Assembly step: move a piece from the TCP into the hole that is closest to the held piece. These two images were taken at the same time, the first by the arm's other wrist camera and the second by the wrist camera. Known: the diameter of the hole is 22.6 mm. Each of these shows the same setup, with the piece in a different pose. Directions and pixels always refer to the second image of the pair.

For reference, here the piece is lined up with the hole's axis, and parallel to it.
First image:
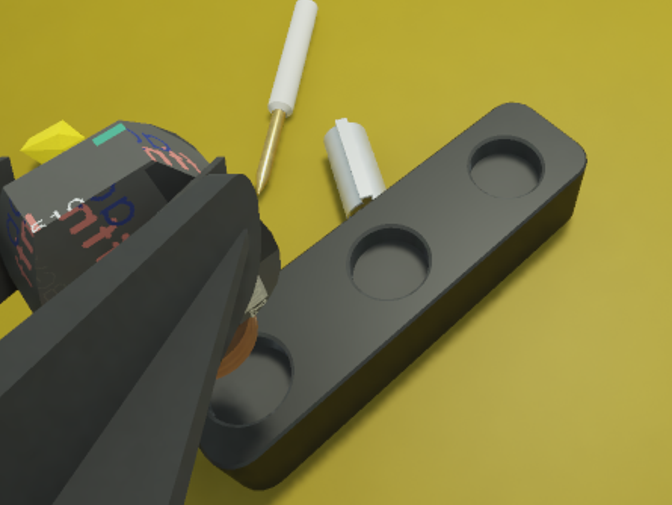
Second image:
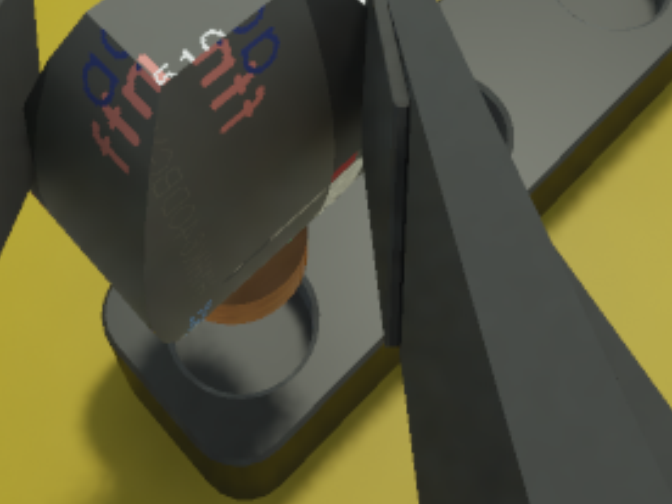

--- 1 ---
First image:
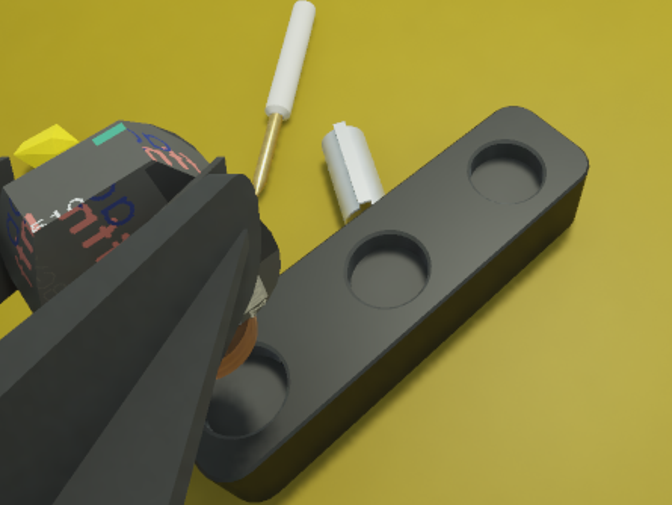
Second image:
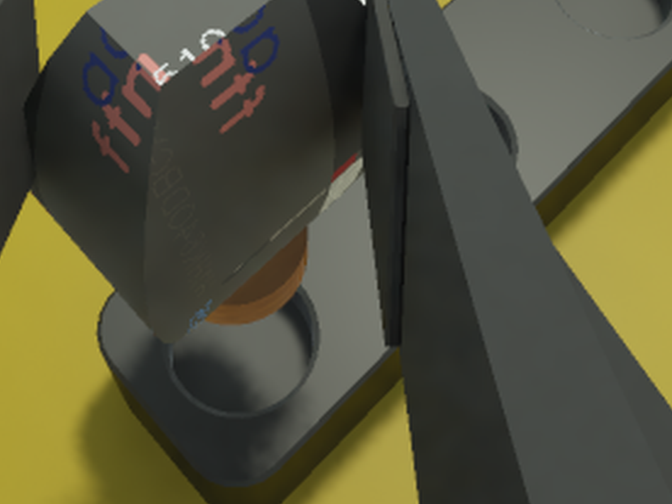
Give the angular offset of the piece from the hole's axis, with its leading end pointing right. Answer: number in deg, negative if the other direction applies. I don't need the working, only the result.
0
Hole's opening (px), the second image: (240, 334)
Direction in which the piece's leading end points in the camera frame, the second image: [0.00, 0.58, 0.82]

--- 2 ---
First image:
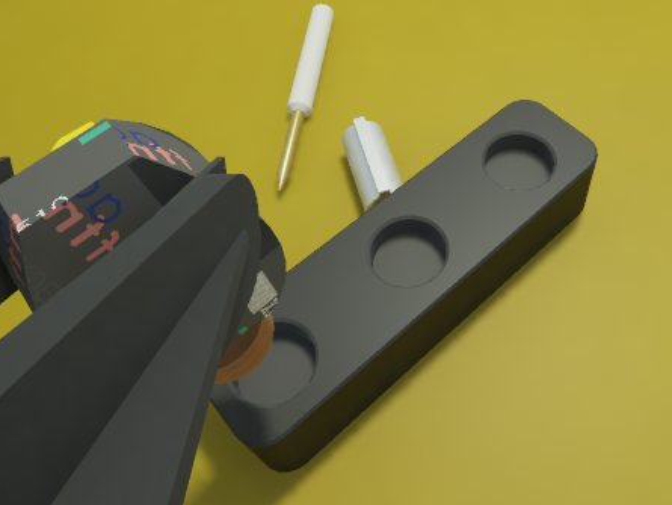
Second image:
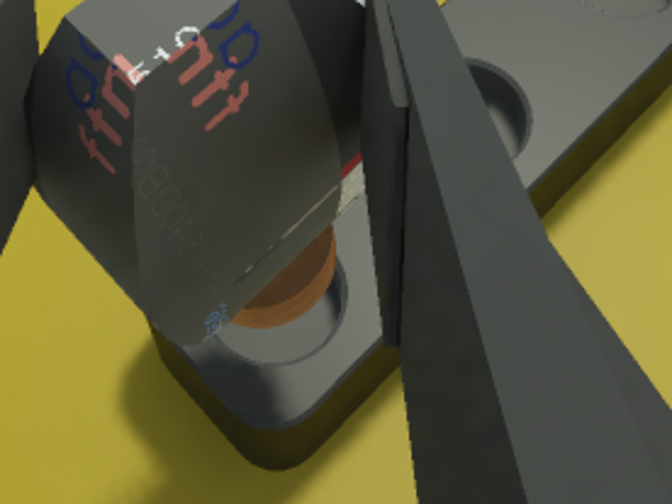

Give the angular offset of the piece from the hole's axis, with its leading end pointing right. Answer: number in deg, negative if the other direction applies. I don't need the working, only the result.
5
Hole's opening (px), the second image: (273, 291)
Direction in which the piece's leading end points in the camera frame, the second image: [0.10, 0.58, 0.81]

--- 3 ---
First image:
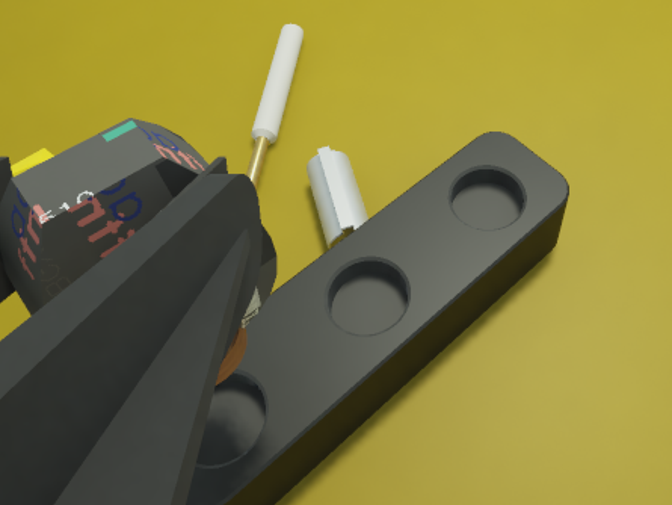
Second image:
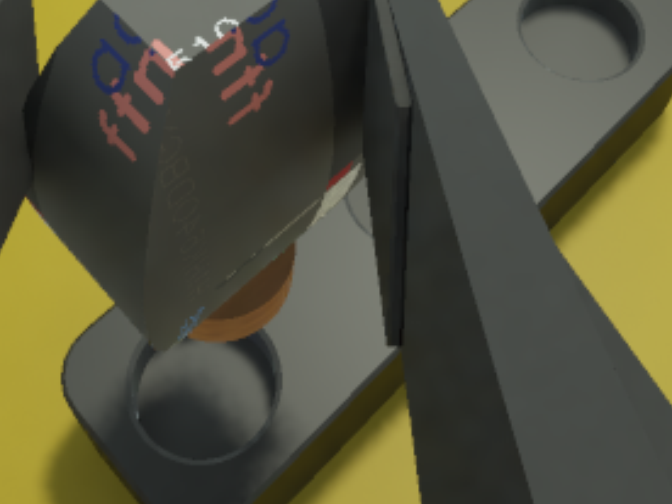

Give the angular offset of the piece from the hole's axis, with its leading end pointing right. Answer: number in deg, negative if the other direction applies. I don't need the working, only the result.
-3
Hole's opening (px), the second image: (203, 380)
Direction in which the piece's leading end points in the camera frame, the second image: [-0.05, 0.62, 0.78]

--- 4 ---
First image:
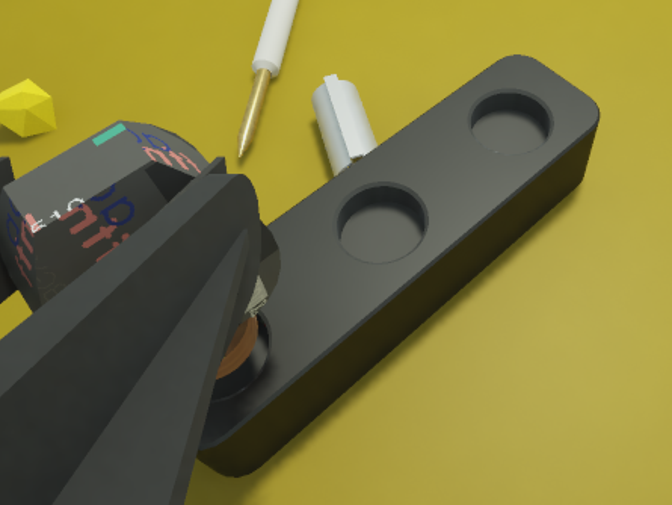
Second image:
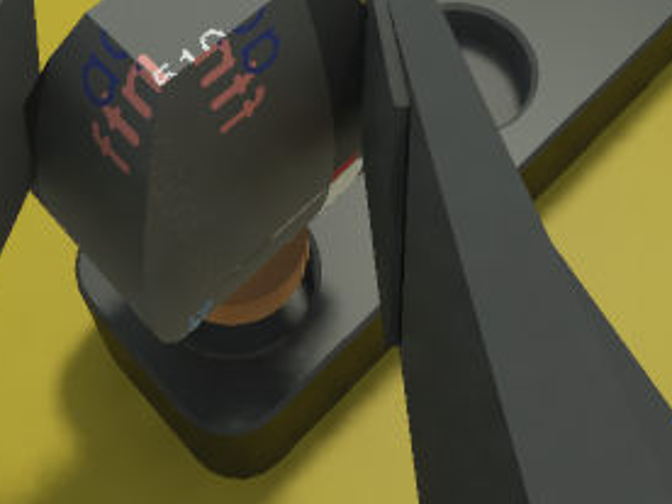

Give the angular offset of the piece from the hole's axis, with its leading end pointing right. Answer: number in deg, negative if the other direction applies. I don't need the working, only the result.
0
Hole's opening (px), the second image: (234, 270)
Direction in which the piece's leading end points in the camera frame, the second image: [0.00, 0.58, 0.82]
